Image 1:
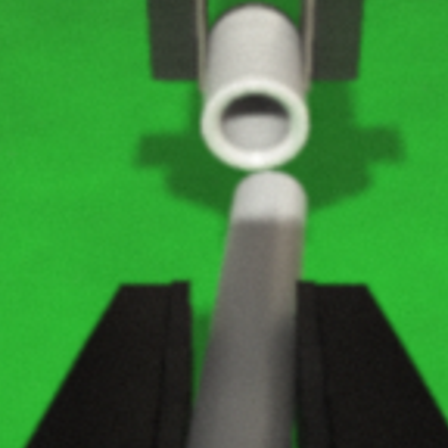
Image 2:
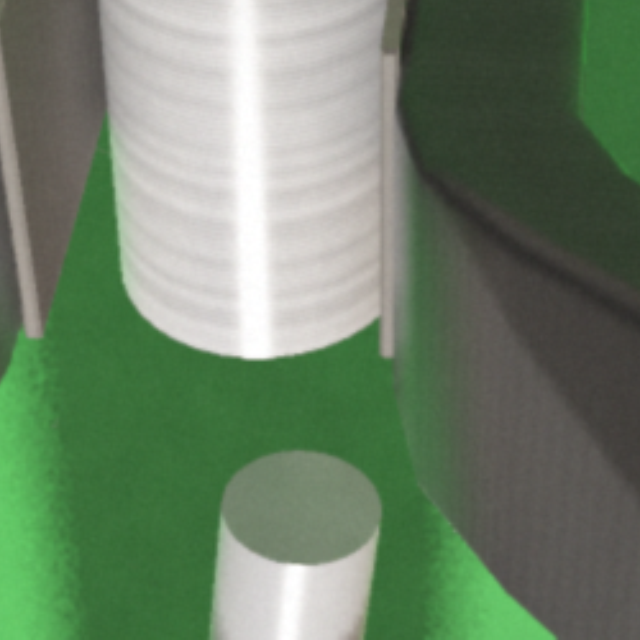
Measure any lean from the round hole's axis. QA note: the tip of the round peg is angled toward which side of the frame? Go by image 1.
Right

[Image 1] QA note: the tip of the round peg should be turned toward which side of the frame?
Left

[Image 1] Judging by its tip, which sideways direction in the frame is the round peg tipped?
Right

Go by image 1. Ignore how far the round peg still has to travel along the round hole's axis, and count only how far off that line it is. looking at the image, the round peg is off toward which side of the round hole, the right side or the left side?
the right side

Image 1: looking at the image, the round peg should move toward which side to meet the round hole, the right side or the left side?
the left side

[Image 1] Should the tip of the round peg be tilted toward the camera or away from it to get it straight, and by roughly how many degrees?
Toward the camera, 5°

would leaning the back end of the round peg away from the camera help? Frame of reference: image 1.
yes

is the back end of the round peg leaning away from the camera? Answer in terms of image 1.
no

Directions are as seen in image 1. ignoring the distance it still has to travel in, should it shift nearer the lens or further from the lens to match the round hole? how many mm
further from the lens, 0.8 mm

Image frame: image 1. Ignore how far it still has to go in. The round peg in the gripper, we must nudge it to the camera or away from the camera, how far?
Away from the camera, 0.8 mm.
